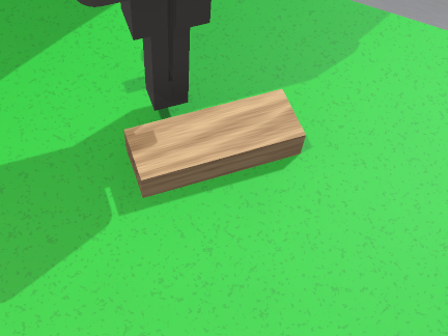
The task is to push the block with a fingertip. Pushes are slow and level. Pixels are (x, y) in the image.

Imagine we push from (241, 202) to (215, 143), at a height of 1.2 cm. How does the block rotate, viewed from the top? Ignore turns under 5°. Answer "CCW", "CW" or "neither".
neither

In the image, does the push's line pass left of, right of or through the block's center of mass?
Through it

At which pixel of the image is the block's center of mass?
(214, 142)
